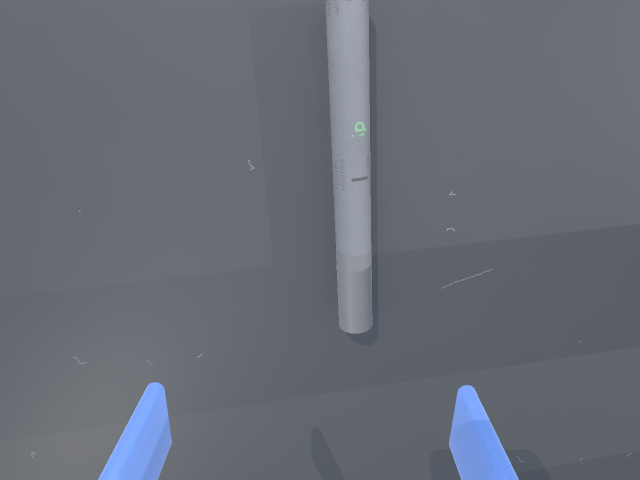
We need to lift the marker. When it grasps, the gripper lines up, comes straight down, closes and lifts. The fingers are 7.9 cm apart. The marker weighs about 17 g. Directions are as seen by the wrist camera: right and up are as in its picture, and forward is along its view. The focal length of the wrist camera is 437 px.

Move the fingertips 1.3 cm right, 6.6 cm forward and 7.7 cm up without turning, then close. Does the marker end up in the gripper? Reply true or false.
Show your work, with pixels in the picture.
Open fingertips: (252, 173) and (435, 175)
Their height above the table: 0.6 cm
Way in: clear.
The fingers overlap it by 1.0 cm from their tips.
Width at the pads: 1.7 cm
Once gripped, the pads press on it head-on.
Weight: about 17 g
Center of mass: (351, 185), 0.4 cm horizontally from the middle of where it's gripped
The pads can hold that.
Answer: true

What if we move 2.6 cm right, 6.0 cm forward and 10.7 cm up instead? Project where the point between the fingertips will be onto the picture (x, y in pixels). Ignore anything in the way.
(377, 100)
